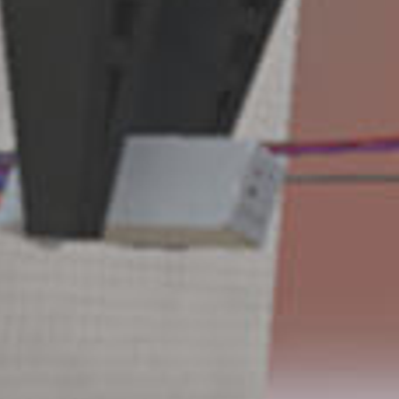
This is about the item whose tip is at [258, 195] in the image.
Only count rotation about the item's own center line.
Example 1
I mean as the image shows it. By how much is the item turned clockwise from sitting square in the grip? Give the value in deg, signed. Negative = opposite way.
16

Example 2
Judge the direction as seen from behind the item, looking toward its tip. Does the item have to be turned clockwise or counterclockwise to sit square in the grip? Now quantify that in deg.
clockwise, 16°

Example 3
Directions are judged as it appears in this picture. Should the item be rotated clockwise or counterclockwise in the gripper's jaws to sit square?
counterclockwise
